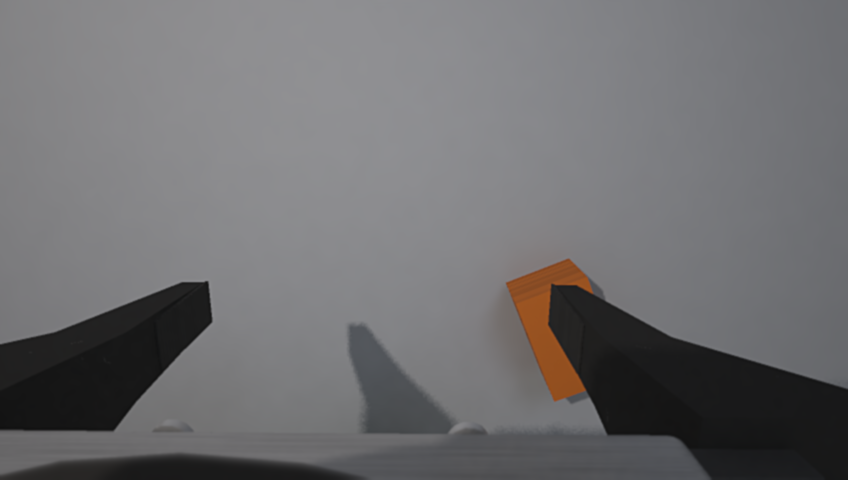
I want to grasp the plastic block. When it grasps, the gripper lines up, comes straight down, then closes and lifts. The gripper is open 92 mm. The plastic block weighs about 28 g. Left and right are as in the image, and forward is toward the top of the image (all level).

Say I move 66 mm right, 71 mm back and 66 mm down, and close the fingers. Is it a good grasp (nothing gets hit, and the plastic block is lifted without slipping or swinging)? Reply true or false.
false

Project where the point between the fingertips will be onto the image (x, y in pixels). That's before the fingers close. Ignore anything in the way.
(548, 401)

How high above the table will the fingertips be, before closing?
9 mm
